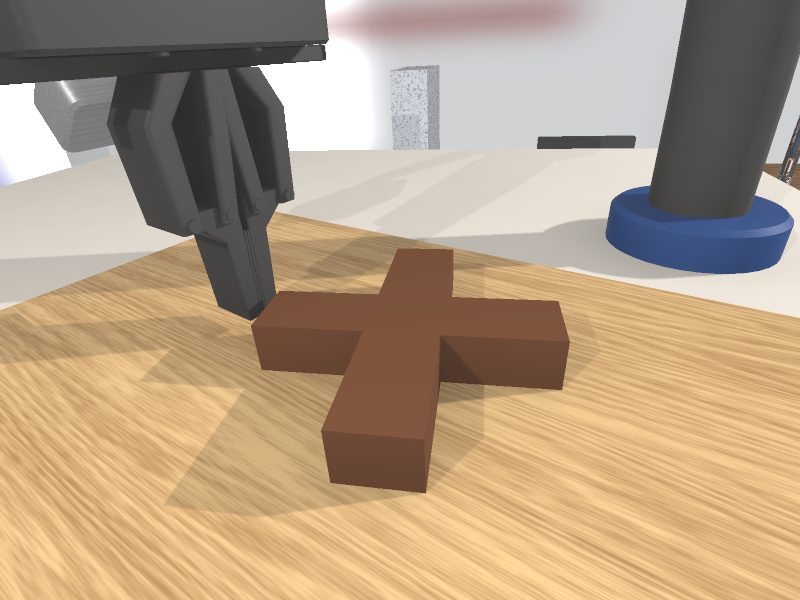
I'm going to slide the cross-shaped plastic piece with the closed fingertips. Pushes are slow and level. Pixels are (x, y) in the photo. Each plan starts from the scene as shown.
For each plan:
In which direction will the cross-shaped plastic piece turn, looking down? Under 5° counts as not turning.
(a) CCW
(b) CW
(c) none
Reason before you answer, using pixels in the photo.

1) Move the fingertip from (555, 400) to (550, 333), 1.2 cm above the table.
Center of mass: (407, 335)
Looking along the push, its line passes 5.2 cm right of the center of mass.
Pushing on the right turns it counterclockwise.
Answer: a

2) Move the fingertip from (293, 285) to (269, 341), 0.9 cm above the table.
Center of mass: (407, 335)
Looking along the push, its line passes 5.4 cm right of the center of mass.
Pushing on the right turns it counterclockwise.
Answer: a

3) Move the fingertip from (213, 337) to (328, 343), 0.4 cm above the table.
Center of mass: (407, 335)
The line of the push goes through the center of mass.
That leaves almost no lever to turn it.
Answer: c

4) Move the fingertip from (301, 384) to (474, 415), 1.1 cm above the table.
Center of mass: (407, 335)
Looking along the push, its line passes 3.7 cm right of the center of mass.
Pushing on the right turns it counterclockwise.
Answer: a

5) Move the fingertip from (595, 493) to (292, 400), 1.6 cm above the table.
Center of mass: (407, 335)
Looking along the push, its line passes 5.2 cm left of the center of mass.
Pushing on the left turns it clockwise.
Answer: b
